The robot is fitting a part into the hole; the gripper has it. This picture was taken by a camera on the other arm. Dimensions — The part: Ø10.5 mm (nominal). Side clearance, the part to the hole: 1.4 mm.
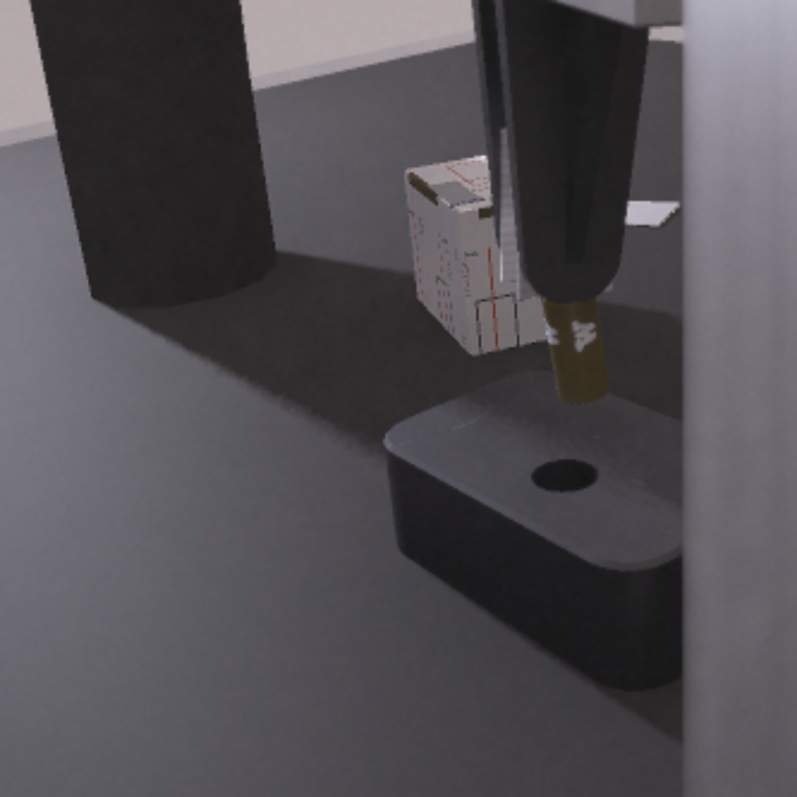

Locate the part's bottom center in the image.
[583, 393]
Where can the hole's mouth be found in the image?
[564, 475]
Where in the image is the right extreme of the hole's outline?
[598, 474]
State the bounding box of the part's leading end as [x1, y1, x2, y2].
[559, 381, 608, 404]
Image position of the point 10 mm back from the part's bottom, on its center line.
[576, 348]
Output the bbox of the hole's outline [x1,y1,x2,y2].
[531, 459, 598, 492]
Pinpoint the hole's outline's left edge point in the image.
[531, 476]
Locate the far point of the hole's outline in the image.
[564, 459]
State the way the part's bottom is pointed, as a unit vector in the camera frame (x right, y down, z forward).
[0.20, 0.90, 0.38]
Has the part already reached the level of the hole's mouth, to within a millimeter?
No
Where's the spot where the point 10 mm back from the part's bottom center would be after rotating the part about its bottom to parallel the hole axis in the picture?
[581, 347]
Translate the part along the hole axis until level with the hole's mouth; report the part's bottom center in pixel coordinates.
[586, 447]
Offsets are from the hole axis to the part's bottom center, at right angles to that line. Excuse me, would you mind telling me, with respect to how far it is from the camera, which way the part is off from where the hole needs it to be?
Too far from the camera
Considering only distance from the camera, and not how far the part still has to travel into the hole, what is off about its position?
It is too far from the camera
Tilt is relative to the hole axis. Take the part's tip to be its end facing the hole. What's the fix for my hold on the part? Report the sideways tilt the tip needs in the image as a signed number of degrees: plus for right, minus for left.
-5°
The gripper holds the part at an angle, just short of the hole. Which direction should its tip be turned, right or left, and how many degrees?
Left, 5 degrees
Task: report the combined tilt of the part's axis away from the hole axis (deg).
6
